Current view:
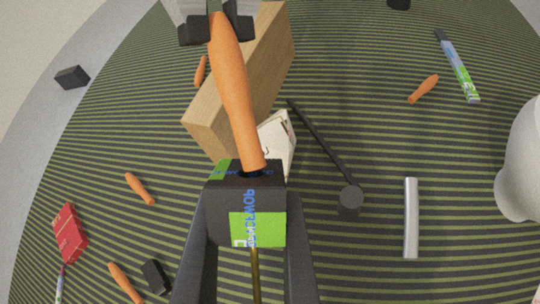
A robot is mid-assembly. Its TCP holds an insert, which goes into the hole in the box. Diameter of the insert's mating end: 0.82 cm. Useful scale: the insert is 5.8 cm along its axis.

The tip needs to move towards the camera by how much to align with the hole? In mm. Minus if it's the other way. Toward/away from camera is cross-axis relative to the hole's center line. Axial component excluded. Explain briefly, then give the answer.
Tip at [255, 168], hole at [250, 172]
Gap along the axis ≈ 1.3 mm
Pushed straight in, it lands at [255, 171]
Its miss has a component of 0.6 px farther from the camera
Scale that way ≈ 1.02 px/mm
Offset = 0.6 / 1.02 = 0.6 mm
Answer: 0.6

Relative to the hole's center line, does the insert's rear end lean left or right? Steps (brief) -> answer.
Tip at [255, 168]
50 mm back along its center line: [220, 33]
If it were straight, that would be at [253, 20]
The difference has a component of 34.6 px left
At about 2.92 px/mm, that's 34.6 / 2.92 = 11.8 mm
Its rear end leans asin(11.8 / 50) = 14° that way, so its tip points right
Answer: left

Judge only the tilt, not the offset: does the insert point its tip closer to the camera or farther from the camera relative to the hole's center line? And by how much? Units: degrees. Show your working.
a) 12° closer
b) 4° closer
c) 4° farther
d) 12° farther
If it were straight, the insert would be seen about 70° from end-on
It's seen about 82° from end-on
Its rear end leans 82 - 70 = 12° farther from the camera, so its tip points closer to the camera
Answer: a
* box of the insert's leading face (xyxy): [244, 165, 266, 171]
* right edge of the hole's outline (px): [263, 172]
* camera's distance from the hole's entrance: 8.8 cm
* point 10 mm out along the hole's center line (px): [249, 144]
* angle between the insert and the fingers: 15°
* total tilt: 18°
